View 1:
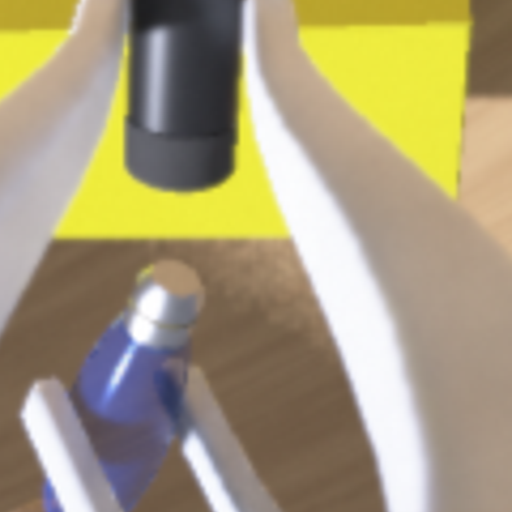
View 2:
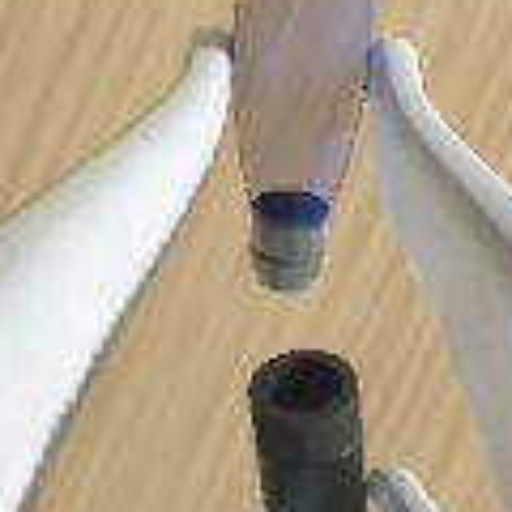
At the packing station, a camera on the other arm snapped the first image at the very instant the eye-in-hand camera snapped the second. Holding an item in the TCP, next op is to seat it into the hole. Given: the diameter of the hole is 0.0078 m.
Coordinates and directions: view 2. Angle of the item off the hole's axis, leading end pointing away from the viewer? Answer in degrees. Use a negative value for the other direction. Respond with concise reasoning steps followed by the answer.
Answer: If it were straight, the item would be seen about 47° from end-on
It's seen about 63° from end-on
Its rear end leans 63 - 47 = 16° away from the viewer, so its leading end points toward the viewer
Final answer: -16
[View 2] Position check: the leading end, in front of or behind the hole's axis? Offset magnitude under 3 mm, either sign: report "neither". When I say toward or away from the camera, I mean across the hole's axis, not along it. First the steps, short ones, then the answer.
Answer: View 2: leading end at (285, 279), hole at (303, 385)
View 1: leading end at (175, 277), hole at (179, 168)
Let g be the gap along the axis, d the offset away from view 2's camera, and s the offset to the right in view 2
s ≈ -0.7 mm
In view 2 it looks 10.7 mm out along the axis: 0.69 g + 0.72 d = 10.7
In view 1 it looks 11.9 mm out along the axis: 0.88 g - 0.43 d + 0.19 s = 11.9
Solving: g = 14.3 mm, d = 1.2 mm
Final answer: neither
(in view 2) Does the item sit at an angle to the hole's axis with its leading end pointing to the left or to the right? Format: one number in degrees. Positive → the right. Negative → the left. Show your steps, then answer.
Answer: Leading end at (285, 279)
20 mm back along its center line: (298, 94)
If it were straight, that would be at (269, 121)
The difference has a component of 32.0 px to the right
At about 10.67 px/mm, that's 32.0 / 10.67 = 3.0 mm
Its rear end leans asin(3.0 / 20) = 9° that way, so its leading end points to the left
Final answer: -9
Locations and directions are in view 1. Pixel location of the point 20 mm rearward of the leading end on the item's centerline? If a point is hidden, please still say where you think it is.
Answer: (127, 398)
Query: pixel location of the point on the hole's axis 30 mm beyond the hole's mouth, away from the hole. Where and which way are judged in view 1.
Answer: (167, 402)
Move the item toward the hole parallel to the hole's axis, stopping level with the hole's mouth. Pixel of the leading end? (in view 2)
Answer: (295, 377)
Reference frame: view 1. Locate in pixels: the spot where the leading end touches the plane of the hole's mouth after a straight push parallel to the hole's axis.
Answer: (181, 162)
